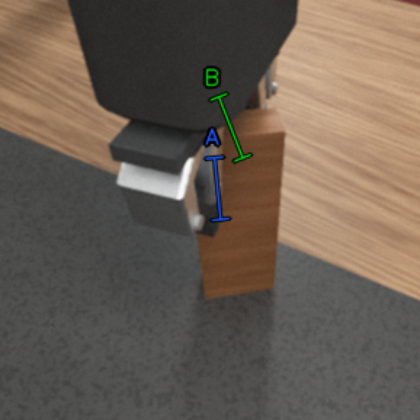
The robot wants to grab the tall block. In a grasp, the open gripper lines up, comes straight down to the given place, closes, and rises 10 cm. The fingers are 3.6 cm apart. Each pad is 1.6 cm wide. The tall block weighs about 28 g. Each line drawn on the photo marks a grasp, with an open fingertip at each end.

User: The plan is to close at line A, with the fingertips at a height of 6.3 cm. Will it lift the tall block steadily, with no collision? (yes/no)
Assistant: yes
